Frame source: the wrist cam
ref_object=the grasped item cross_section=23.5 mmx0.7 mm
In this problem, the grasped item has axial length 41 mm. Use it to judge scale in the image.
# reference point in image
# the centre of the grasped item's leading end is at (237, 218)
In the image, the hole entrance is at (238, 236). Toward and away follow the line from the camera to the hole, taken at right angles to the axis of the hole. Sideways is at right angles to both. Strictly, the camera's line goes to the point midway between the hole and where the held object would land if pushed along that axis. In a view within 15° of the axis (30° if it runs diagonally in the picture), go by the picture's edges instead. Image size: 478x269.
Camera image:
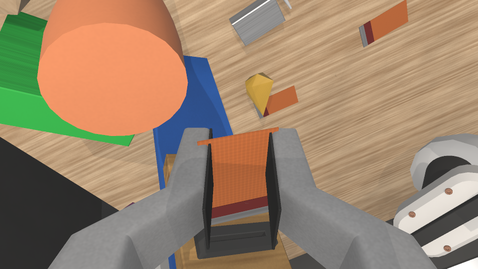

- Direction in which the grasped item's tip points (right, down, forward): [0.00, 0.74, 0.67]
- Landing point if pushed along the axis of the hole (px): (226, 237)

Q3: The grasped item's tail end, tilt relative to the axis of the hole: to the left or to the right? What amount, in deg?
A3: 16° left

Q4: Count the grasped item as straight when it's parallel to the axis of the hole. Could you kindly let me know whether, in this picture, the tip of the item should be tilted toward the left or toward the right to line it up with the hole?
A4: The tip should be tilted toward the left.

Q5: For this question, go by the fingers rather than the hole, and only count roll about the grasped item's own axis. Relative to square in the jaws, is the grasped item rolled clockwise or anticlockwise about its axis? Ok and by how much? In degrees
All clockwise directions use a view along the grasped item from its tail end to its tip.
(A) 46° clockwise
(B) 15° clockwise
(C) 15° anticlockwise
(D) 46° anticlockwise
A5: C

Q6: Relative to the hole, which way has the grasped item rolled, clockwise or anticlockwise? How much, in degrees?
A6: 0°

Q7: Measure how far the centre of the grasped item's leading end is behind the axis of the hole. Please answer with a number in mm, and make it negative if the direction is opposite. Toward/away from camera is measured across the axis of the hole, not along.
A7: -3.4
